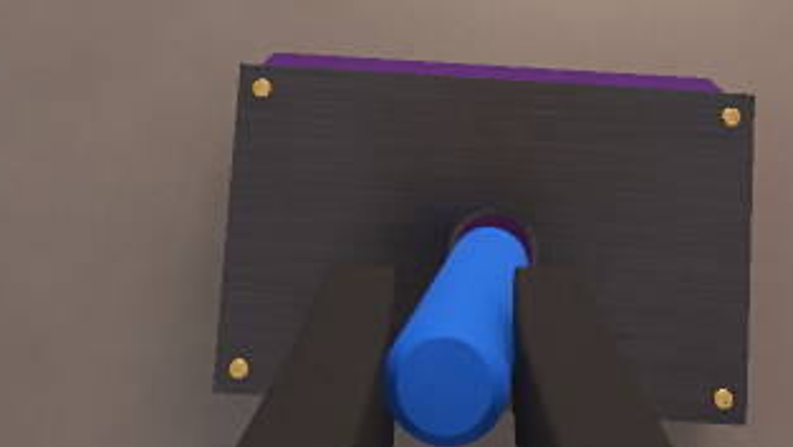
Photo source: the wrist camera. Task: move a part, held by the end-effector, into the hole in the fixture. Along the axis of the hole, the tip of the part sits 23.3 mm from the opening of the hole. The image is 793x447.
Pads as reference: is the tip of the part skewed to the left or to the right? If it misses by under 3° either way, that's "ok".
Right
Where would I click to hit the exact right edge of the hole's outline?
(532,253)
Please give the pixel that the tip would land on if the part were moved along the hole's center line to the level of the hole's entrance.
(486,253)
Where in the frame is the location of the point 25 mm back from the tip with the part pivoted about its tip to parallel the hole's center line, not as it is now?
(493,280)
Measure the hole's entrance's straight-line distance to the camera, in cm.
26.0 cm
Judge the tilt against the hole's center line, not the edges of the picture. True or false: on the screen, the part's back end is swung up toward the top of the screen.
False
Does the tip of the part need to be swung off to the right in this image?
No.
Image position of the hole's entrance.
(493,253)
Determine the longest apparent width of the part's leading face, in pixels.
59
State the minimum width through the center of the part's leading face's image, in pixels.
57
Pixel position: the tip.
(489,264)
